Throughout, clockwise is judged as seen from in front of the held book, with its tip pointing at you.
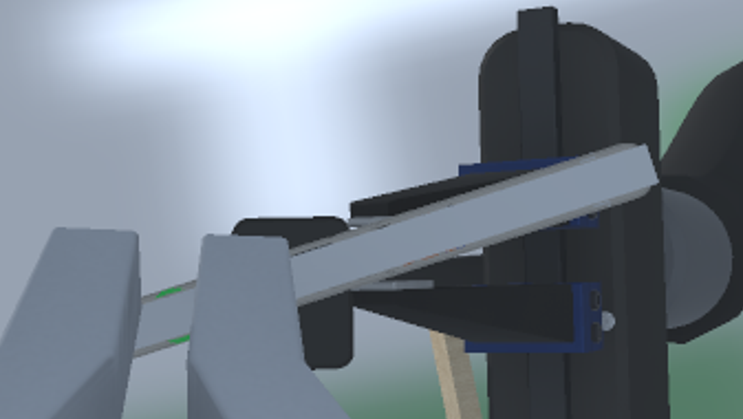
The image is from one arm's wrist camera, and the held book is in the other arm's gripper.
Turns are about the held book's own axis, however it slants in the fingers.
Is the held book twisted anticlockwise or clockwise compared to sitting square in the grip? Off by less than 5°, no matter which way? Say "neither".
Anticlockwise
